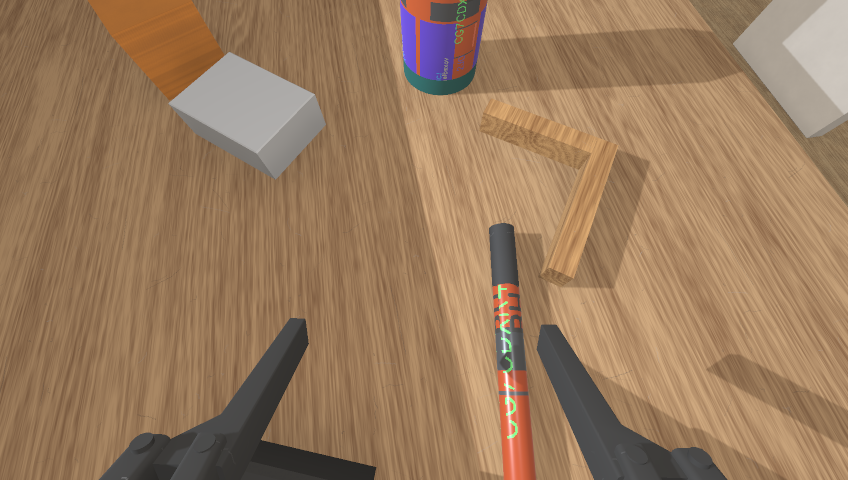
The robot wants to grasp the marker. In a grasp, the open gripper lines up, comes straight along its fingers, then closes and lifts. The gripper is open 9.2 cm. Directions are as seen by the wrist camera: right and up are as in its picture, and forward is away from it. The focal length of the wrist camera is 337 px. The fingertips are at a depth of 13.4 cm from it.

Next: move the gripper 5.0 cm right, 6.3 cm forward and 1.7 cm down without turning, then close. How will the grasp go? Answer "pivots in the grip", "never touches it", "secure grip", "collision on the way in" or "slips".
secure grip
